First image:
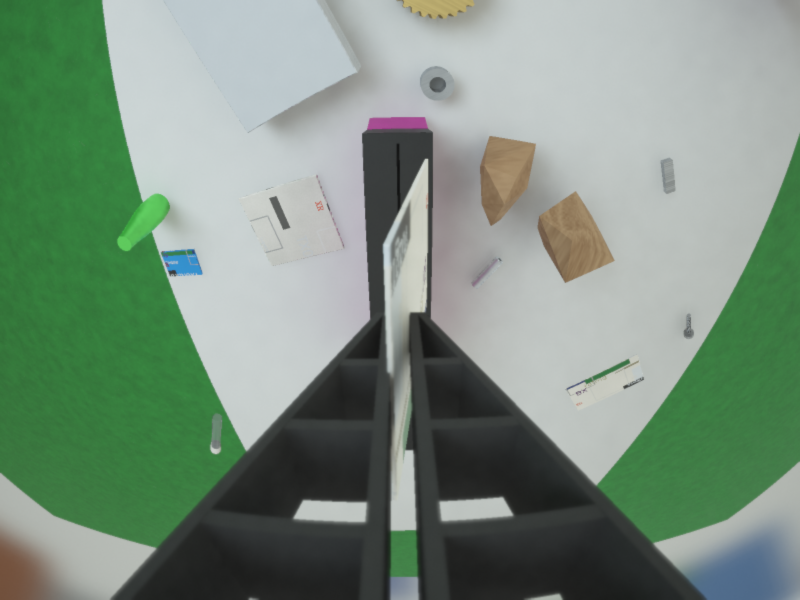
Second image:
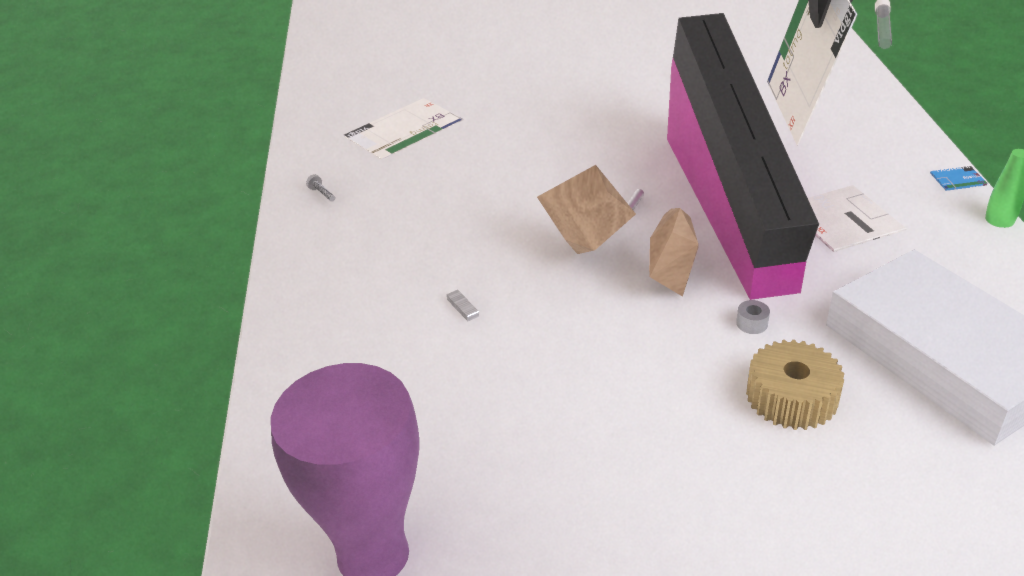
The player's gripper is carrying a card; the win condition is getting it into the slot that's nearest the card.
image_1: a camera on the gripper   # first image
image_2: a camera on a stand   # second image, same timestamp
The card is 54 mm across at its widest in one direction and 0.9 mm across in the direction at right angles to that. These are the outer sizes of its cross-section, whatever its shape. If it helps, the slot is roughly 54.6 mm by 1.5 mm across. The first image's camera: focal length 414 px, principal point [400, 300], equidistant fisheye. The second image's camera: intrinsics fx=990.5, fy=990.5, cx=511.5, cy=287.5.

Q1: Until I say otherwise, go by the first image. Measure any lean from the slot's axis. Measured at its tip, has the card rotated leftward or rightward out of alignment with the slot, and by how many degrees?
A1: Rightward, 7°
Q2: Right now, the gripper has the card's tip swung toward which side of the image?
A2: Right
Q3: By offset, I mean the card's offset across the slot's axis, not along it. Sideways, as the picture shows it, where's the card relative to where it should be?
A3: Too far right
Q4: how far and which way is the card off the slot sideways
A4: 9.2 mm right
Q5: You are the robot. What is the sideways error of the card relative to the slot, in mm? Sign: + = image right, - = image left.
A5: +9.2 mm
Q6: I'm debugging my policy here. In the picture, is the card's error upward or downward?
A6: Upward
